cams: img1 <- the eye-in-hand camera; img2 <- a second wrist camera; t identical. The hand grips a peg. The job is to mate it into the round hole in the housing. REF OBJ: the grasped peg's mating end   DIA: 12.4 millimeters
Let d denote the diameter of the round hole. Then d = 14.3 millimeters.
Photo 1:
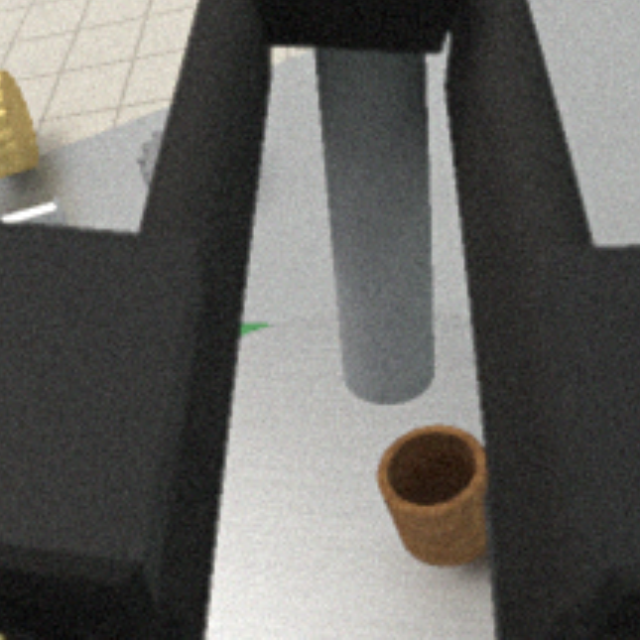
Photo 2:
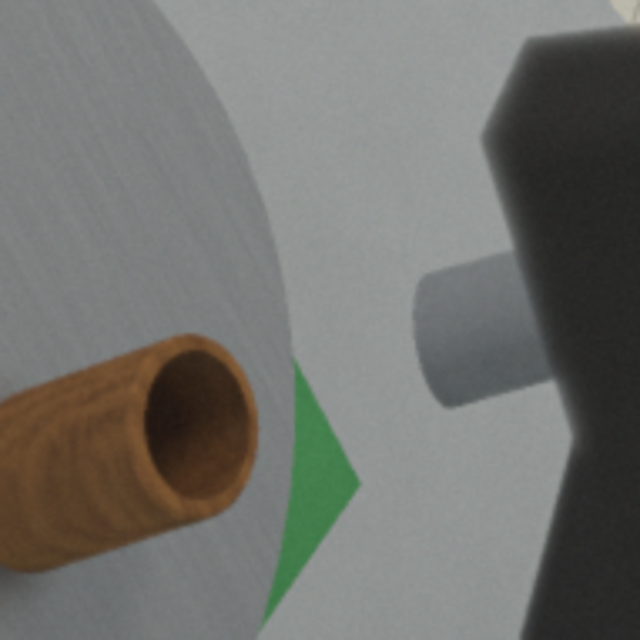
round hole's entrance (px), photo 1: (431, 468)
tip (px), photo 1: (389, 373)
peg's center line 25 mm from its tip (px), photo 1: (380, 230)
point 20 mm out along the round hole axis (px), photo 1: (408, 399)
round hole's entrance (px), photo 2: (199, 423)
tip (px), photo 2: (440, 339)
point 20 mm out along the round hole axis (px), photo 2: (371, 364)
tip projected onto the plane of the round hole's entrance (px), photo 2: (185, 427)
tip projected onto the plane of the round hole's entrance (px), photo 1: (424, 476)

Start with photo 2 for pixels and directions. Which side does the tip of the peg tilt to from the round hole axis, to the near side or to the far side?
near side

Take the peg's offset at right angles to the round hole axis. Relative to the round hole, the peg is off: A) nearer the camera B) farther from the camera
A

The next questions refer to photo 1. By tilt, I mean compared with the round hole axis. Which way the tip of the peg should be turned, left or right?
It should be turned to the right.
